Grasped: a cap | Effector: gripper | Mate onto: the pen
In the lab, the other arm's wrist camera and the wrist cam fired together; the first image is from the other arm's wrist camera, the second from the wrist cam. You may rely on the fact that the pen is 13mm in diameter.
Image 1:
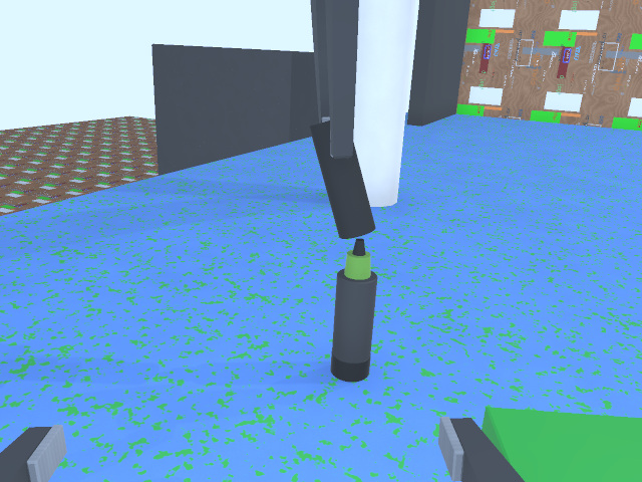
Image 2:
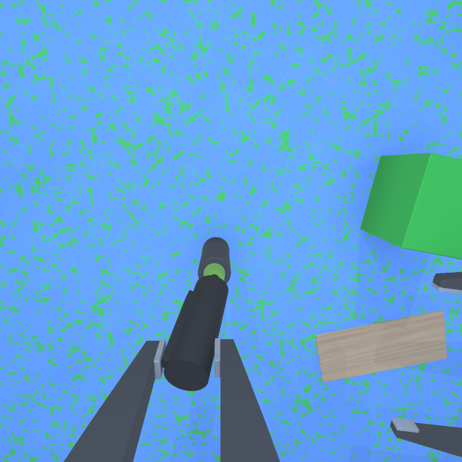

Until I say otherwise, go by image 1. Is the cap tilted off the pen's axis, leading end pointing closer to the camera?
Yes
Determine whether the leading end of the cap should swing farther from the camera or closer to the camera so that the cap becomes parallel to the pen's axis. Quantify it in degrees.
5° farther
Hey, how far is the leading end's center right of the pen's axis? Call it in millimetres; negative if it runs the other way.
-1
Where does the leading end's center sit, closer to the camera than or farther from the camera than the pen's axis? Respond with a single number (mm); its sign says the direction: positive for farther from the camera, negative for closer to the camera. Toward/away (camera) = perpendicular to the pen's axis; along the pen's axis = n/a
1
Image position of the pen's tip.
(360, 239)
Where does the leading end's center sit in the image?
(357, 233)
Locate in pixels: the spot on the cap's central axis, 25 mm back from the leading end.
(344, 183)
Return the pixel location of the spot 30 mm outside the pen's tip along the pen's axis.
(364, 178)
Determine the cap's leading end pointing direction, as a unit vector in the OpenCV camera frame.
[0.26, 0.94, 0.20]
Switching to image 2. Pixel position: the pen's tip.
(213, 284)
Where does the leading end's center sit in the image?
(212, 288)
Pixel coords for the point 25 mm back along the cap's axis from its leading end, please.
(202, 321)
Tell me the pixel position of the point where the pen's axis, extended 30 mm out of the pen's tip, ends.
(212, 308)
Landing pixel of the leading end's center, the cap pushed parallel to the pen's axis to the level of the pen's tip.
(212, 286)
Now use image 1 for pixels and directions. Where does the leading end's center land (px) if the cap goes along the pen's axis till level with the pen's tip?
(357, 239)
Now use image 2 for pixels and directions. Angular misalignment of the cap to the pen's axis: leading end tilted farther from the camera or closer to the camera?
Closer
